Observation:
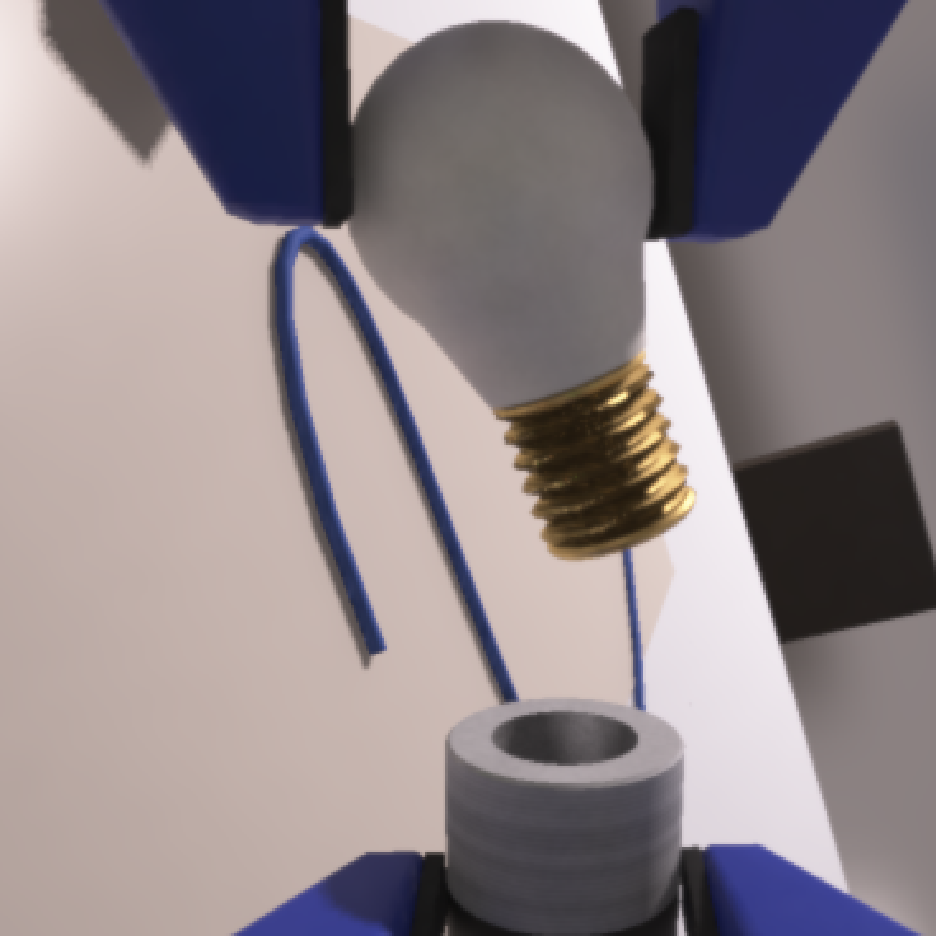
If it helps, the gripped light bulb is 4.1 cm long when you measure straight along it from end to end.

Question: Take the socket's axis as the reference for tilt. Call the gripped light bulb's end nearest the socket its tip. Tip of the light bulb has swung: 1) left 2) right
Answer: 2
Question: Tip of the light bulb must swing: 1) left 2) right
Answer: 1
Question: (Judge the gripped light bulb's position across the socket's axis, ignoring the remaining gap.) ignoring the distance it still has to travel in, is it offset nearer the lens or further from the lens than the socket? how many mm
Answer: nearer the lens, 11.8 mm
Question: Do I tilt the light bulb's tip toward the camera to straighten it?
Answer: Yes.
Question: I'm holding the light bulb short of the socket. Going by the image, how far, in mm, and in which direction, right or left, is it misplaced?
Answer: 5.0 mm, right
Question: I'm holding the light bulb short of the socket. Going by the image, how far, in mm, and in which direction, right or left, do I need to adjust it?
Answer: 5.0 mm, left
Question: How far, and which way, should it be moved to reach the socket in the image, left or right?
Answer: 5.0 mm left
